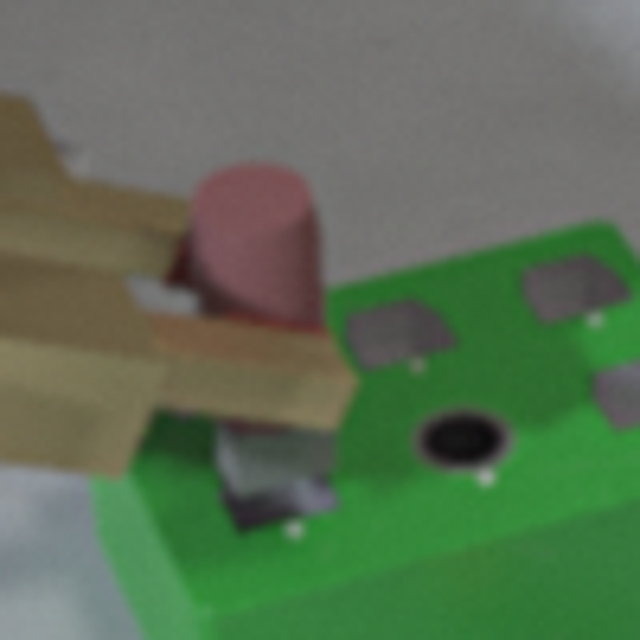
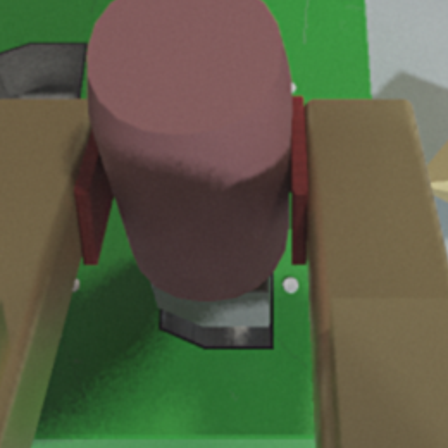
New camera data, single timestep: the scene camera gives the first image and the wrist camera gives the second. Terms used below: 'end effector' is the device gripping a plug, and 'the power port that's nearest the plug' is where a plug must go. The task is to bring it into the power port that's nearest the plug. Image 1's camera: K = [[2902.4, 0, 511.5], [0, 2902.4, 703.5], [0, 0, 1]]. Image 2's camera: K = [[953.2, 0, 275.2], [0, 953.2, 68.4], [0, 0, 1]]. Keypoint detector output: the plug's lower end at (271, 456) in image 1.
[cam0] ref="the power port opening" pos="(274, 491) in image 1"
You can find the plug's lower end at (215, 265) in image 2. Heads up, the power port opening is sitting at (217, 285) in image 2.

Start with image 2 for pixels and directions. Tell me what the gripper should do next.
It's lined up and straight, so guide it straight in.

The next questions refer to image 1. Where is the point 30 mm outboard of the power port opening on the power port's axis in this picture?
(263, 345)

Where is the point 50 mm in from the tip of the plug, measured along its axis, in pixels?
(253, 198)

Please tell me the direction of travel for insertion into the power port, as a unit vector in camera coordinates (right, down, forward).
[0.00, 0.70, 0.72]

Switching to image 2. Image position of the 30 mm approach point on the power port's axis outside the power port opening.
(204, 189)

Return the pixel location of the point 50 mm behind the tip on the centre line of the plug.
(185, 52)

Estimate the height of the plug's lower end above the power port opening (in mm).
7.4 mm

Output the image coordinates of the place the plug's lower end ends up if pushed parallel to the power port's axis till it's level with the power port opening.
(218, 285)

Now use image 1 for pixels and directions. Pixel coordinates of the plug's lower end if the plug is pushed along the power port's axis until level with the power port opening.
(274, 491)
